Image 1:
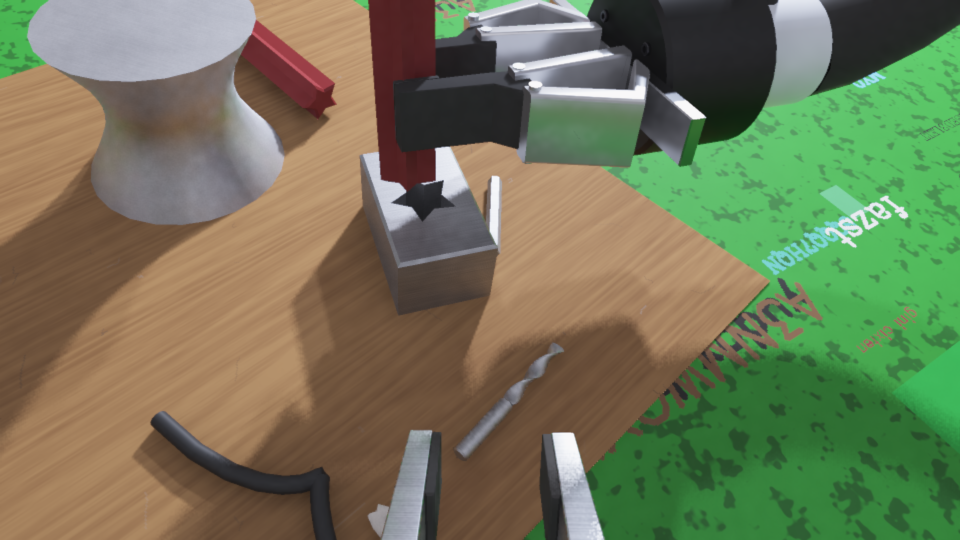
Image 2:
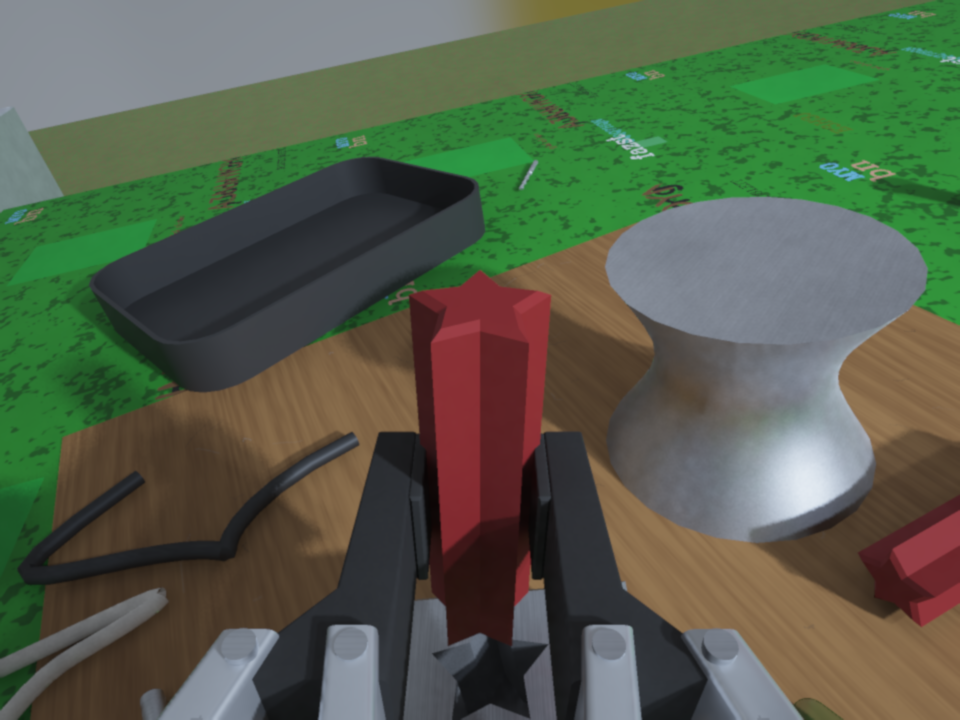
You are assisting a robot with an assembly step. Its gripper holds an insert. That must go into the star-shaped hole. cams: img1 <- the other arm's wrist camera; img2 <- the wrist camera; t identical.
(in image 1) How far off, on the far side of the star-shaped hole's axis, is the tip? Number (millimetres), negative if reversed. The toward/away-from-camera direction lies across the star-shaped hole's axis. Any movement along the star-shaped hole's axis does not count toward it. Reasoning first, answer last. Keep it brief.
Image 1: tip at [408, 177], star-shaped hole at [423, 197]
Image 2: tip at [479, 609], star-shaped hole at [489, 667]
Let g be the gap along the axis, d the offset away from image 1's camera, and s the offset to the right in image 1
s ≈ -6.5 mm
In image 1 it looks 7.8 mm out along the axis: 0.72 g + 0.69 d + 0.01 s = 7.8
In image 2 it looks 12.2 mm out along the axis: 0.48 g - 0.45 d - 0.76 s = 12.2
Solving: g = 13.0 mm, d = -2.2 mm
=> -2.2

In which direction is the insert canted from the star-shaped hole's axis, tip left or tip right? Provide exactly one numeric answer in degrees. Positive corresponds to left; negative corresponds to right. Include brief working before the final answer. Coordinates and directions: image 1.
Tip at [408, 177]
50 mm back along its center line: [404, 63]
If it were straight, that would be at [410, 73]
The difference has a component of 5.9 px left
At about 2.78 px/mm, that's 5.9 / 2.78 = 2.1 mm
Its top leans asin(2.1 / 50) = 2° that way, so its tip points right
=> -2

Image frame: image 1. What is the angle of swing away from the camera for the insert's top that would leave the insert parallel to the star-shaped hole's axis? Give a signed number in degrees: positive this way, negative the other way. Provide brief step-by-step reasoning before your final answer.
Tip at [408, 177]
50 mm back along its center line: [404, 63]
If it were straight, that would be at [410, 73]
The difference has a component of 11.2 px away from the camera
At about 1.58 px/mm, that's 11.2 / 1.58 = 7.1 mm
Its top leans asin(7.1 / 50) = 8° that way, so its tip points towards the camera
=> -8
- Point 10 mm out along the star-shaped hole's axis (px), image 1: [424, 180]
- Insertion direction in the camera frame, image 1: [-0.09, 0.64, 0.76]
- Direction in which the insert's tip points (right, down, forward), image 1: [-0.04, 0.74, 0.67]
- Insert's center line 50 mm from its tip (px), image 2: [479, 454]
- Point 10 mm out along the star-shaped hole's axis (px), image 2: [483, 645]
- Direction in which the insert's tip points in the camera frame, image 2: [0.00, 0.80, 0.60]
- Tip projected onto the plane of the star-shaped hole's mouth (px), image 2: [488, 639]
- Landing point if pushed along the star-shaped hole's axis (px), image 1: [408, 200]
